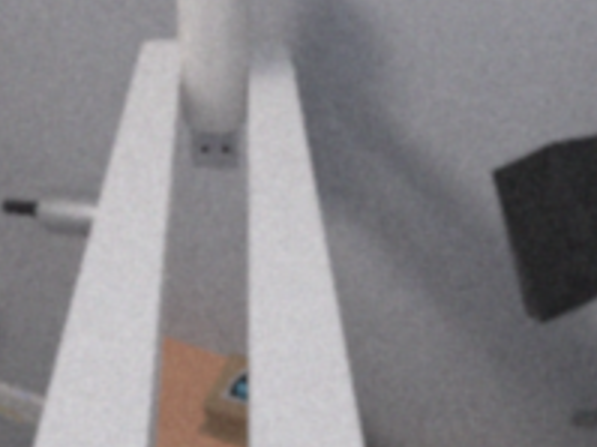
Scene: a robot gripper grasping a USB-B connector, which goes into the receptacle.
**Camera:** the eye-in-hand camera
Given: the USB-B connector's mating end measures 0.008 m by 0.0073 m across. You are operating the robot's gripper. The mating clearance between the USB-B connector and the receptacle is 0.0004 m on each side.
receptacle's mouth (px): [250, 388]
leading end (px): [215, 153]
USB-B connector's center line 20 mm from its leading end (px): [214, 75]
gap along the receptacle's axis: 82.6 mm
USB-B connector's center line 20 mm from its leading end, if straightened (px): [202, 66]
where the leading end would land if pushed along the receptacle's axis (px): [253, 387]
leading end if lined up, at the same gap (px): [211, 155]
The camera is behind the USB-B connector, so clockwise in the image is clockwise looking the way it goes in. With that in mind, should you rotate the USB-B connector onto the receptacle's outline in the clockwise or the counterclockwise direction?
Rotate it in the clockwise direction.
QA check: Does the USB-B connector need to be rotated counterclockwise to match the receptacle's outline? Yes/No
No
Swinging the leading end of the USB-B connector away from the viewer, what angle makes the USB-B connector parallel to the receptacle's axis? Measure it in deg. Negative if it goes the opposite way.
-7
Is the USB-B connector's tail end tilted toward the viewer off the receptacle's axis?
yes
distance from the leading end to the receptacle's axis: 0.8 mm
